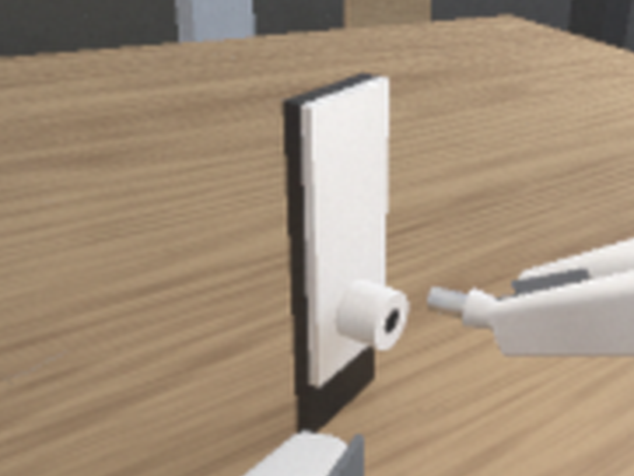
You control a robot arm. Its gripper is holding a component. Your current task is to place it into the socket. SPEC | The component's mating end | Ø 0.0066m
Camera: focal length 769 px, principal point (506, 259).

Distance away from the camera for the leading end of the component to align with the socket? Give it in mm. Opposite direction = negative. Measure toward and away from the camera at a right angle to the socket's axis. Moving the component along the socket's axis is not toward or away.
6

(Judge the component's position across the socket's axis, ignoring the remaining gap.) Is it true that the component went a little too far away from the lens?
No

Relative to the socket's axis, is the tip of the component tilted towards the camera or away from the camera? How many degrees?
Can't tell exactly from this view: probably between 13° towards and 22° away. A closer look or another angle would help.

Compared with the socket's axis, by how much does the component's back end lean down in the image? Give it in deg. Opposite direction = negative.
-4

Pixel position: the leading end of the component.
(431, 298)

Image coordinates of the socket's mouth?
(391, 321)

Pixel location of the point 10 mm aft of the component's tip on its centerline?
(468, 307)

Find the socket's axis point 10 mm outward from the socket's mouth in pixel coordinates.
(424, 333)

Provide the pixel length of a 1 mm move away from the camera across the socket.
1.6

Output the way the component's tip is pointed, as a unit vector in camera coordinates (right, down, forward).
[-0.95, -0.23, 0.20]

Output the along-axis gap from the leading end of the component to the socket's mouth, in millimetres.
11 mm

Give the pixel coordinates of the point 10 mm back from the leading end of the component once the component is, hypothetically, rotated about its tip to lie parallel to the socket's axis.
(466, 310)

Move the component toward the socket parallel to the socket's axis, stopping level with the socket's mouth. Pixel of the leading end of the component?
(393, 286)
